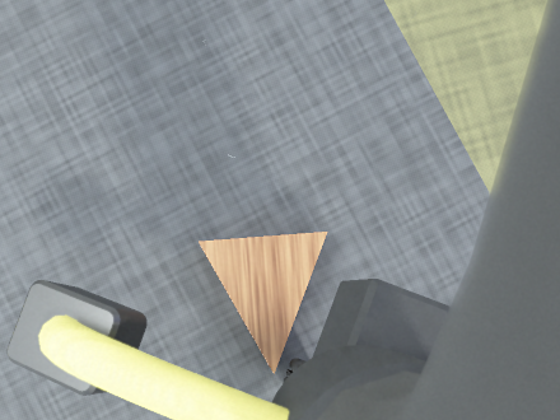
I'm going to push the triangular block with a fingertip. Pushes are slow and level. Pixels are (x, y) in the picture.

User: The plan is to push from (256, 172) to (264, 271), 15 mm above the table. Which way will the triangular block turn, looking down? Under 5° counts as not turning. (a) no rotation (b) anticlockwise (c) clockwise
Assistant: a

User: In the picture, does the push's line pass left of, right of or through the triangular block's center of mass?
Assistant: Through it

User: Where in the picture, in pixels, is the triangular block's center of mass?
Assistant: (264, 282)

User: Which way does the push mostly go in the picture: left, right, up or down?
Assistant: down
